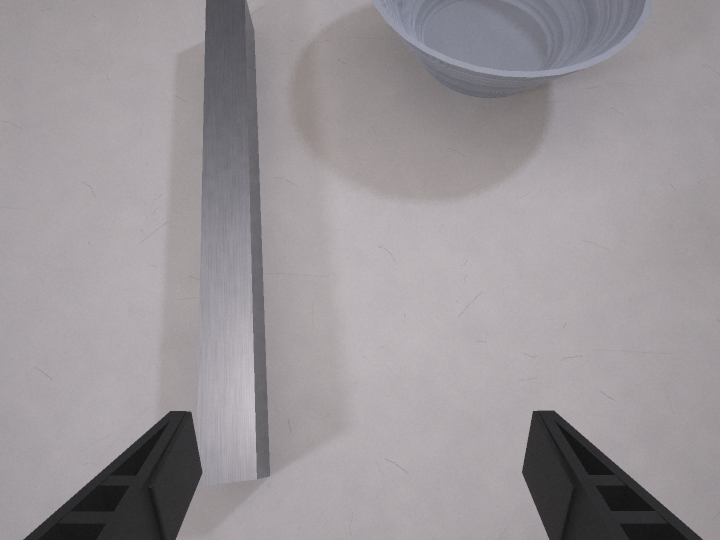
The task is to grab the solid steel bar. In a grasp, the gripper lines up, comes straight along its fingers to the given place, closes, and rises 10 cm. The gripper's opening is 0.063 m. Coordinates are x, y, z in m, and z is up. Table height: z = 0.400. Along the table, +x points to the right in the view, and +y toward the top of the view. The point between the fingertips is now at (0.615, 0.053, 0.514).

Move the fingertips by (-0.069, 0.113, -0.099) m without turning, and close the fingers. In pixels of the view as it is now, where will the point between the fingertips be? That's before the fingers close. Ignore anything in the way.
(220, 199)

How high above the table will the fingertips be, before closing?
0.015 m

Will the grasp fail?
No.

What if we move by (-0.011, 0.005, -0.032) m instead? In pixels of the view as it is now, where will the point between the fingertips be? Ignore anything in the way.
(321, 425)

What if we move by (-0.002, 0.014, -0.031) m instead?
(352, 389)

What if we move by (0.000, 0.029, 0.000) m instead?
(361, 299)
